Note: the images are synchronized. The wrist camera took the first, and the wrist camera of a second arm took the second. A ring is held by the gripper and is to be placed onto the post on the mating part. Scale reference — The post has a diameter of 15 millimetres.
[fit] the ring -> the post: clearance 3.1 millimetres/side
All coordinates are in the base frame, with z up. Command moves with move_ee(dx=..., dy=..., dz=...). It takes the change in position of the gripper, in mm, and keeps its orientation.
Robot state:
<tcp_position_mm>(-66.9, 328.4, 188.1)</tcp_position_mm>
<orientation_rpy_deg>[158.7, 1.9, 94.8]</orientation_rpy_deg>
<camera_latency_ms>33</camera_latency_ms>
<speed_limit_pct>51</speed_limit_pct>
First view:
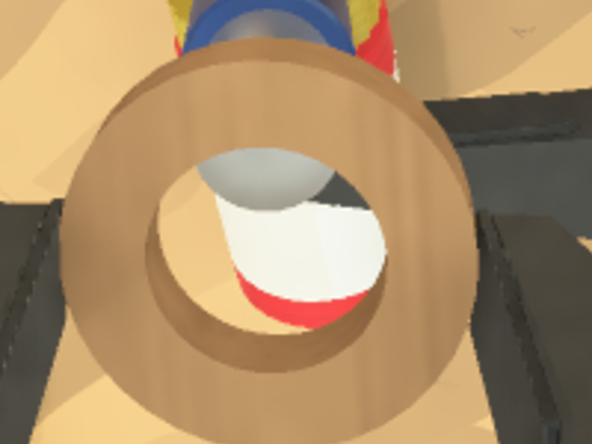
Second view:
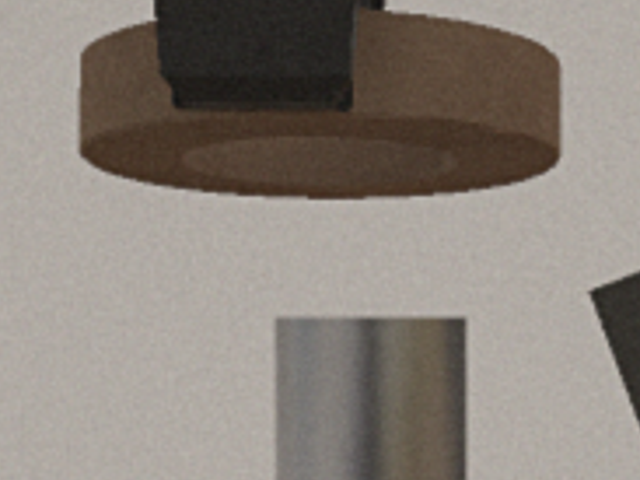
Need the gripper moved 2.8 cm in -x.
move_ee(dx=-28.0, dy=0.0, dz=0.0)
